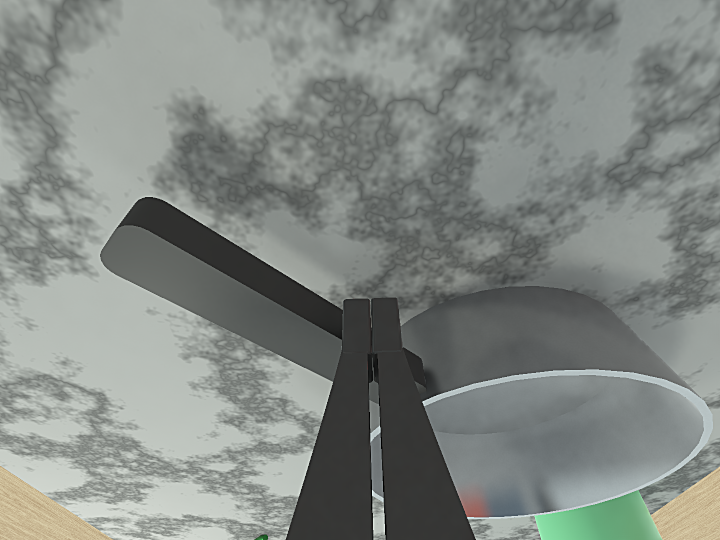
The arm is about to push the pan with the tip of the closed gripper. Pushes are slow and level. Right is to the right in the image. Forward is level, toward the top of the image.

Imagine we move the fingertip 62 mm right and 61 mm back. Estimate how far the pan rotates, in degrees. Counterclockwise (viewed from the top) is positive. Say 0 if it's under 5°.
-10
